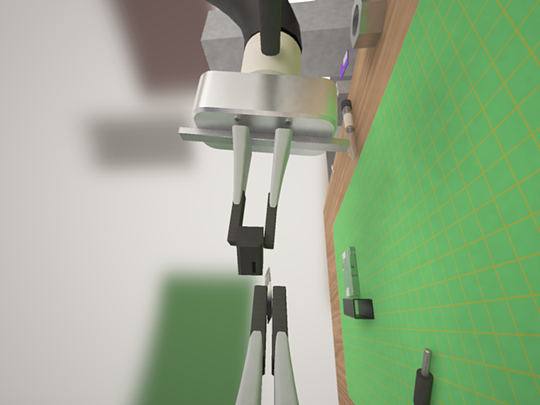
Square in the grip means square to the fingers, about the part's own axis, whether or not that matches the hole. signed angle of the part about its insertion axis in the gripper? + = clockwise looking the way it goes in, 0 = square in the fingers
+16.1°
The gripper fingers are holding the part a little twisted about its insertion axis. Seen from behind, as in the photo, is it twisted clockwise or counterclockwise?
Clockwise
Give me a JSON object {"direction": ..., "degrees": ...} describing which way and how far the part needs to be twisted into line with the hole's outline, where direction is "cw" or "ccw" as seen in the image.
{"direction": "ccw", "degrees": 16.1}
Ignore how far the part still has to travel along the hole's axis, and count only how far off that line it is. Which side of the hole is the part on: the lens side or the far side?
the lens side
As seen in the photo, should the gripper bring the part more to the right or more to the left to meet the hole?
It should bring it more to the left.
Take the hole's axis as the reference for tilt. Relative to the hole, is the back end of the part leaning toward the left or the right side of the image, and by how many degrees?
Toward the right side, 4.6 degrees
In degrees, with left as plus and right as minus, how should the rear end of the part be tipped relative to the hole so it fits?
+4.6°
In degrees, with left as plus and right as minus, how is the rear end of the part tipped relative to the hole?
-4.6°
